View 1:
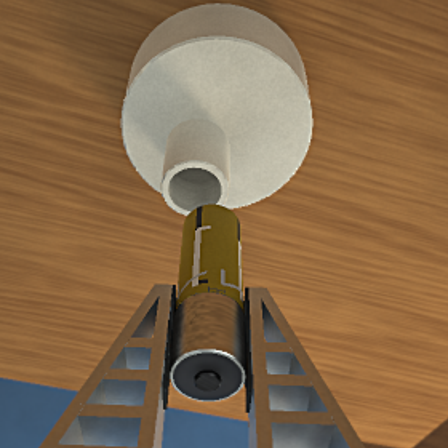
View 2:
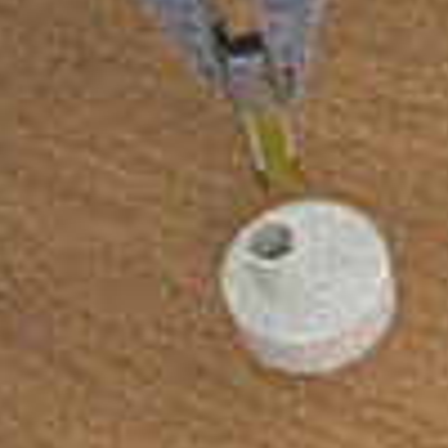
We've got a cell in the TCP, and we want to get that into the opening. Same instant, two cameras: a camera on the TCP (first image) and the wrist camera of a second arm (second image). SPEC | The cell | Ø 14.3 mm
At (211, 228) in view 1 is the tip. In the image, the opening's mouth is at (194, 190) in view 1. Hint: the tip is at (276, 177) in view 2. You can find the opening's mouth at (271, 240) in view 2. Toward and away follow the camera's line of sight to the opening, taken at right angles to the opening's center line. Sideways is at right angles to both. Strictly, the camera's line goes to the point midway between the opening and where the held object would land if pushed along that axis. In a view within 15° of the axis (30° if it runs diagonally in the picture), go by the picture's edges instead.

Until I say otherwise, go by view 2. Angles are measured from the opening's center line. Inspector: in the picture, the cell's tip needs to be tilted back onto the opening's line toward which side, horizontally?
Right
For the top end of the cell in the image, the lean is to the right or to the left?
right
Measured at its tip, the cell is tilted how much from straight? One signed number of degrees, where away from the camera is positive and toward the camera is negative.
-7°
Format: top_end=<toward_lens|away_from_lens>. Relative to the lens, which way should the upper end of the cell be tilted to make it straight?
top_end=toward_lens
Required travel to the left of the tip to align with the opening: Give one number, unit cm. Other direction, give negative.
+0.8
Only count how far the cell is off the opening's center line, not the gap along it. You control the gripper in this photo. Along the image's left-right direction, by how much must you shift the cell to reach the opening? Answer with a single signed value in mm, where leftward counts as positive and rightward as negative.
+8 mm
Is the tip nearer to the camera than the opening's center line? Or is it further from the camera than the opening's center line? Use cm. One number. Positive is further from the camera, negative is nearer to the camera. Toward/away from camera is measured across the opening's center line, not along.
+0.3
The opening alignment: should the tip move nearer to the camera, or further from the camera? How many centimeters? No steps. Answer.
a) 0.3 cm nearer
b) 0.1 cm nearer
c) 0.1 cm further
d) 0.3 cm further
a
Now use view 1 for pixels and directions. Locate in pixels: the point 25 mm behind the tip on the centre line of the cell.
(210, 292)
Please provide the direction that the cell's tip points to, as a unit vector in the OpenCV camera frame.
[0.03, -0.69, 0.73]
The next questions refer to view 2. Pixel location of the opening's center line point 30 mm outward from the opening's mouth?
(250, 181)
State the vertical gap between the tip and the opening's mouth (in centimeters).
2.4
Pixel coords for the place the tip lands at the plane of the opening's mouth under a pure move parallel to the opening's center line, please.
(291, 225)
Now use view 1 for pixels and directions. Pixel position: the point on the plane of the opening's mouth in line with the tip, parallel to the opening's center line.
(213, 170)
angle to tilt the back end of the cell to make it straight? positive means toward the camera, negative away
-8°
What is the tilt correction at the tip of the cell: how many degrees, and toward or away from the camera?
8° toward the camera
